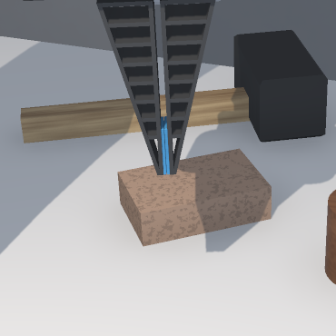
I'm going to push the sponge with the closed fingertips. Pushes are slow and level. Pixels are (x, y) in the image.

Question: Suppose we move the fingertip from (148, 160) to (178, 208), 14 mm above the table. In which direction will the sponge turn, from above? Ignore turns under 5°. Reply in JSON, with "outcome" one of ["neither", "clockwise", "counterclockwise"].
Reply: {"outcome": "counterclockwise"}
